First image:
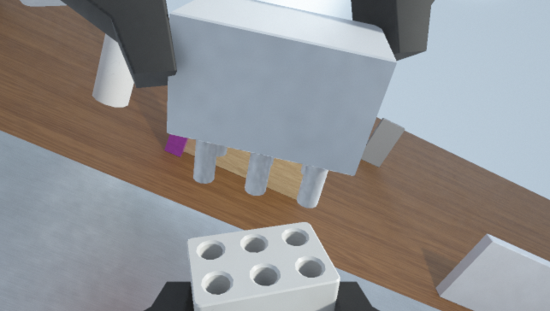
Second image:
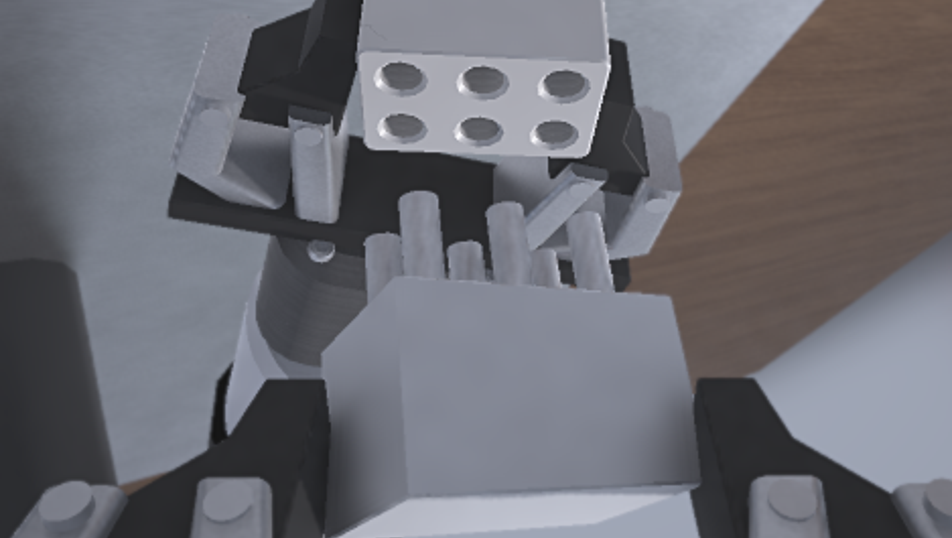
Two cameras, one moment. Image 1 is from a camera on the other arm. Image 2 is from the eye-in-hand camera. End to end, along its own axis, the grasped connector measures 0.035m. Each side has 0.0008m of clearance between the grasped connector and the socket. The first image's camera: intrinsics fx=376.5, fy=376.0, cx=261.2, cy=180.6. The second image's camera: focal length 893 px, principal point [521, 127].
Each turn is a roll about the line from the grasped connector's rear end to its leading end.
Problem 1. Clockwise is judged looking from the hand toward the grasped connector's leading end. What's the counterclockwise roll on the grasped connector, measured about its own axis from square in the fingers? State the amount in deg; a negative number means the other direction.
-27.9
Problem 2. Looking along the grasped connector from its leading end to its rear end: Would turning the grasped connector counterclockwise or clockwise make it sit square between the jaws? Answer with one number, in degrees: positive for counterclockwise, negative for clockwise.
-27.9
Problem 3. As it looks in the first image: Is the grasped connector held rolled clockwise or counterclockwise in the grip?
Clockwise
